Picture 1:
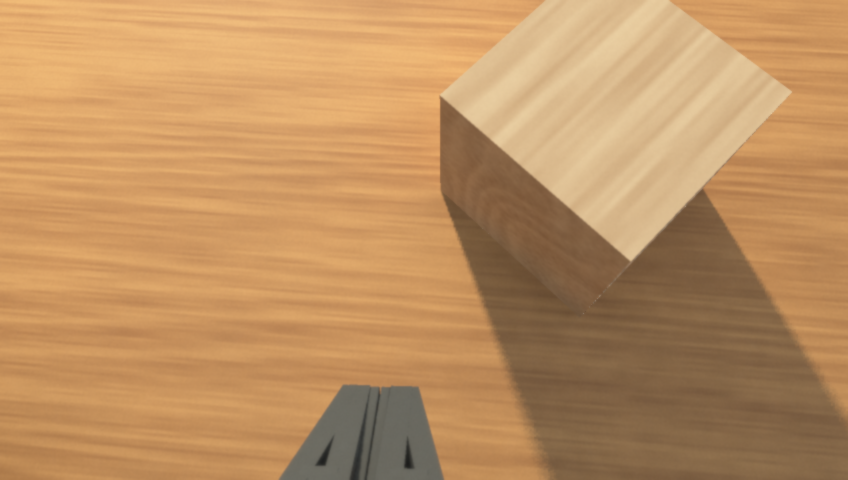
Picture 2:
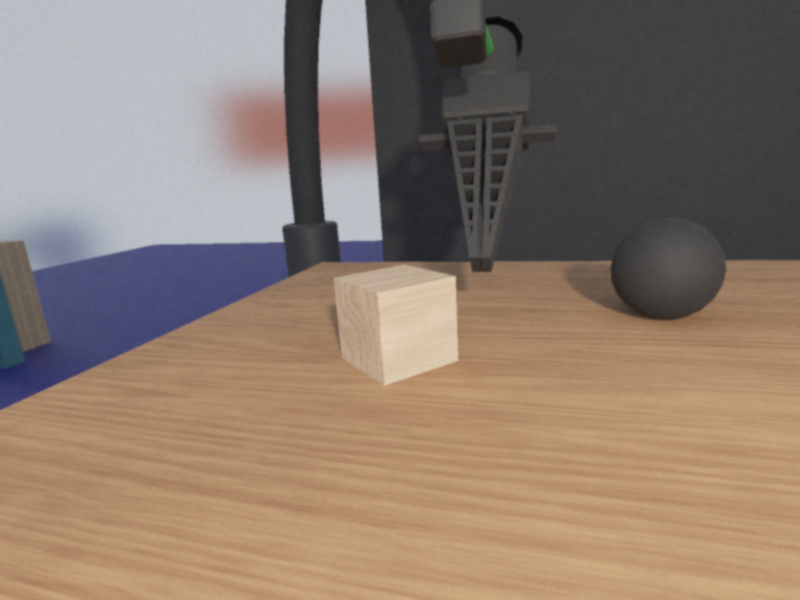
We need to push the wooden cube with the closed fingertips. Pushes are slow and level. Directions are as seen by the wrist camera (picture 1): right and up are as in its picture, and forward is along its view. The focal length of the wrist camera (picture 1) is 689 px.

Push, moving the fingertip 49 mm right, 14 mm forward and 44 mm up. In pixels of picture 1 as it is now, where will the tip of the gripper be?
[651, 167]

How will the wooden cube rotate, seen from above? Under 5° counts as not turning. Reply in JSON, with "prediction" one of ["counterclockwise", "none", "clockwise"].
{"prediction": "counterclockwise"}
